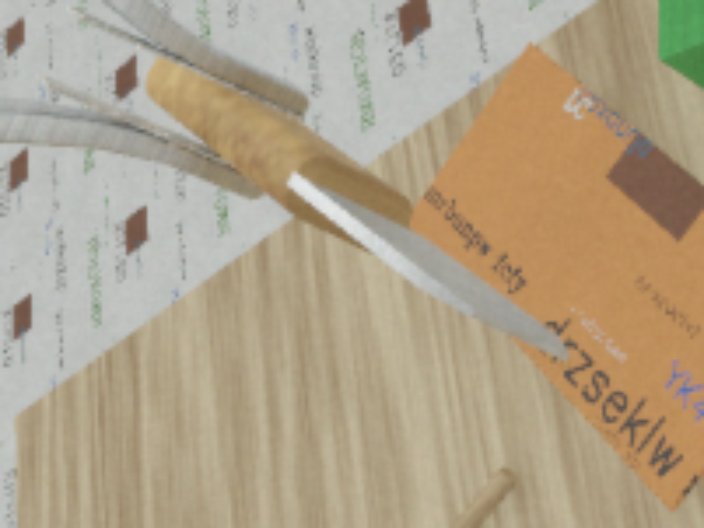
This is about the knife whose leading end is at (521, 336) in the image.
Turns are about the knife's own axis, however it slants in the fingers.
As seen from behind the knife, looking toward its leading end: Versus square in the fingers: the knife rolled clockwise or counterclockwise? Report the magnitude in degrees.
counterclockwise, 3°
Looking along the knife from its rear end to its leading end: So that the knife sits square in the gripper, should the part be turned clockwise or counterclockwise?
clockwise
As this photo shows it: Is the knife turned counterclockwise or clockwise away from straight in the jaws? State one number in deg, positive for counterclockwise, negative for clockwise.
-3
